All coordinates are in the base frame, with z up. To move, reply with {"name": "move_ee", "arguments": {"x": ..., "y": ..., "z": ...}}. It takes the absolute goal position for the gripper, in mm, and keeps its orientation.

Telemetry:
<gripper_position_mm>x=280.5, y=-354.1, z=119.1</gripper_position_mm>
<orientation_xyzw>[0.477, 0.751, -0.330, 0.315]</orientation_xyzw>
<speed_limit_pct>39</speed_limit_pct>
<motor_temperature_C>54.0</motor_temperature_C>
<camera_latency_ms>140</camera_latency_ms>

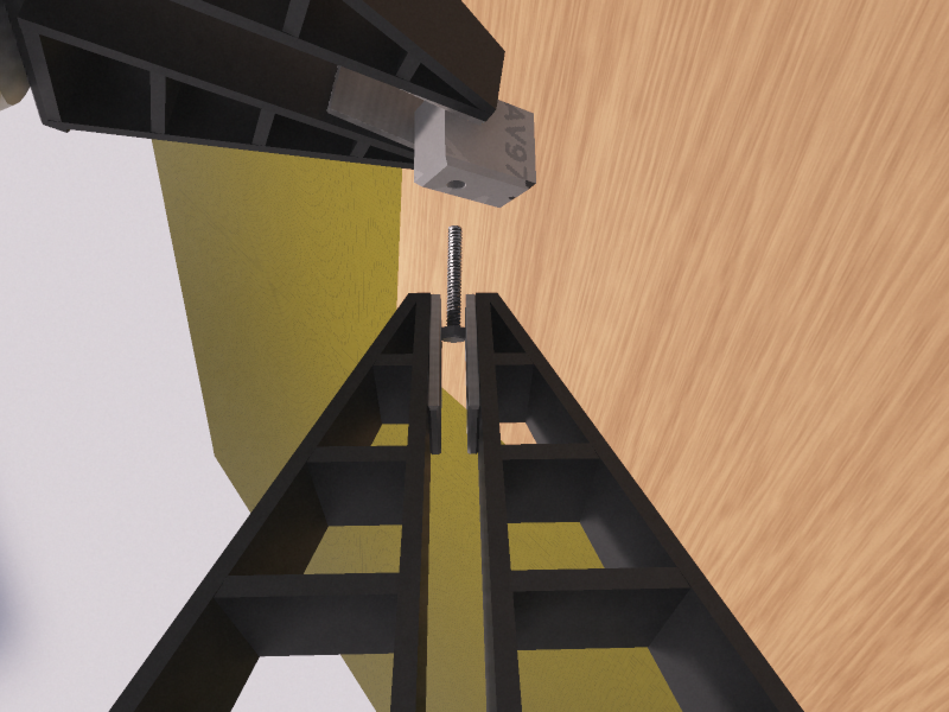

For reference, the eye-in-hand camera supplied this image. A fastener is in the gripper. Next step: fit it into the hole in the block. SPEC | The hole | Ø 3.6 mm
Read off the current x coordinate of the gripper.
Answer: 280.5
